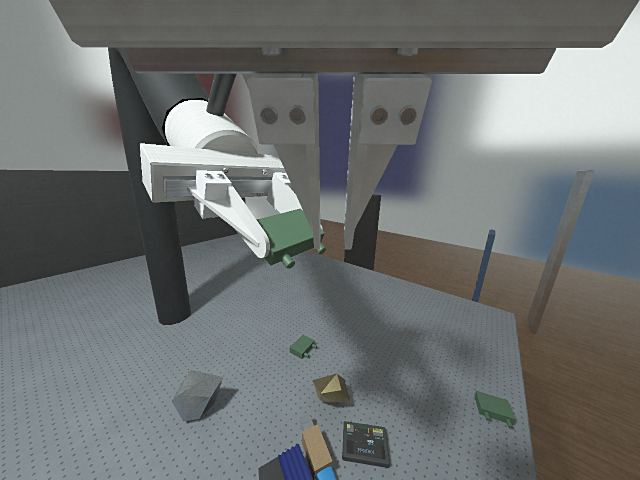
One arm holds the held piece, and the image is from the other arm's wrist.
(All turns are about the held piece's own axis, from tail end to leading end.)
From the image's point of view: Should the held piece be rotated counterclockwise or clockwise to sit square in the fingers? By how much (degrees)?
clockwise, 7°
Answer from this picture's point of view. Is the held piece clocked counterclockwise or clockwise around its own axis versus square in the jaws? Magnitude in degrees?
counterclockwise, 7°
